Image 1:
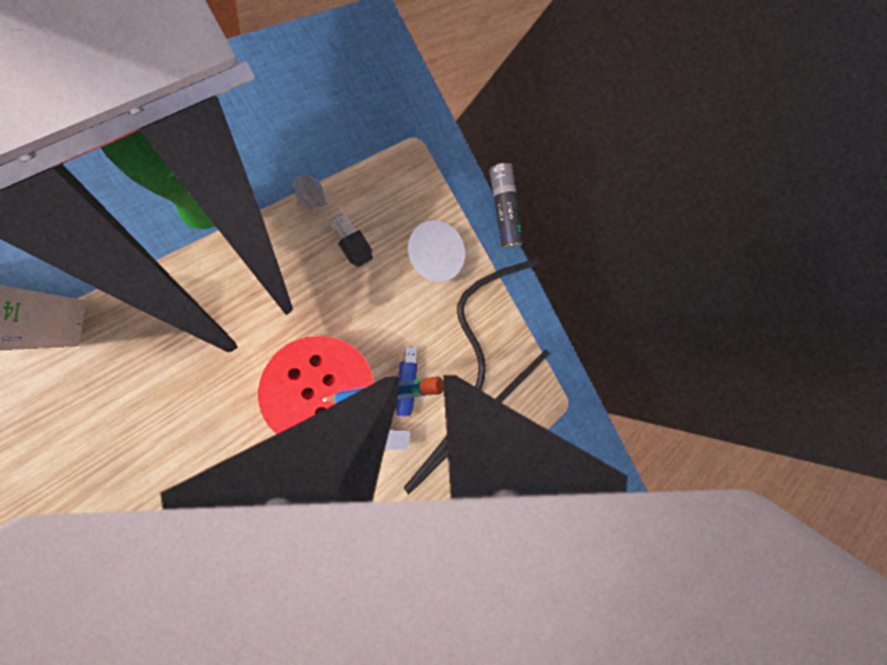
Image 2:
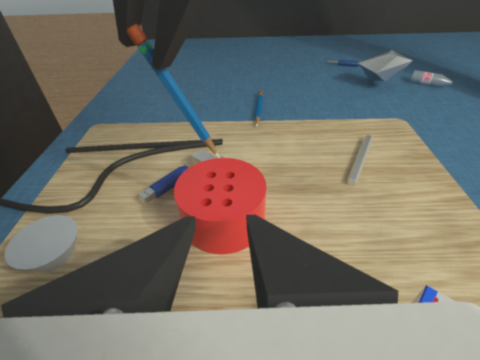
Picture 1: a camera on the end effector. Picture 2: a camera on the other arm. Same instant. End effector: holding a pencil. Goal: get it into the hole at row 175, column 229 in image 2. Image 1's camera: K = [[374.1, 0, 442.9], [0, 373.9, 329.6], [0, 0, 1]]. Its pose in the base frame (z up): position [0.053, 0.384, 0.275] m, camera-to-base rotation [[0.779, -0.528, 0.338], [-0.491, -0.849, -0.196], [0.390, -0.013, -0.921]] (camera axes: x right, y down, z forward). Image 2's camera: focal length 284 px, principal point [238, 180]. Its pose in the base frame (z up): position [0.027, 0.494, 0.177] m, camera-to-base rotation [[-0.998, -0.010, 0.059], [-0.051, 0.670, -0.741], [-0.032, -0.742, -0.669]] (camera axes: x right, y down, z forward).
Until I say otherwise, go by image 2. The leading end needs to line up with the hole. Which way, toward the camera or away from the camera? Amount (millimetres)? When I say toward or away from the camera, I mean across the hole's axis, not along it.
9.5 mm away

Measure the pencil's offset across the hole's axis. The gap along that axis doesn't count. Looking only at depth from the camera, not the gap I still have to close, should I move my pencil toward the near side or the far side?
Toward the far side.

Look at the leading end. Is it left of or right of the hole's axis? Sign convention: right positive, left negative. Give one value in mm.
-6.7

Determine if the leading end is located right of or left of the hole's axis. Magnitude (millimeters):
6.7 mm left

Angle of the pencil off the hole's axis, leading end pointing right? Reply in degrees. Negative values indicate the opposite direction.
26

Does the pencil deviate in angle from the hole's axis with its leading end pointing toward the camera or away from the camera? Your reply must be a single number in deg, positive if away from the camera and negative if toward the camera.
-8

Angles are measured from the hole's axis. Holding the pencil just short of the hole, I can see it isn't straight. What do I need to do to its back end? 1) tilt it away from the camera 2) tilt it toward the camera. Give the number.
2
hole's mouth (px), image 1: [321, 412]
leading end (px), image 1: [323, 399]
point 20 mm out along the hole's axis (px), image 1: [324, 419]
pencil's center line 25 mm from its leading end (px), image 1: [349, 396]
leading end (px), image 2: [218, 157]
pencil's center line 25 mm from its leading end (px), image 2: [198, 127]
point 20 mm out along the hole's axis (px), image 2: [228, 153]
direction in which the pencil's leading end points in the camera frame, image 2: [0.47, 0.71, 0.52]
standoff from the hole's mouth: 24.1 mm
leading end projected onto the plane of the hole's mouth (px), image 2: [221, 184]
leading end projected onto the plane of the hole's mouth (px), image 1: [319, 393]
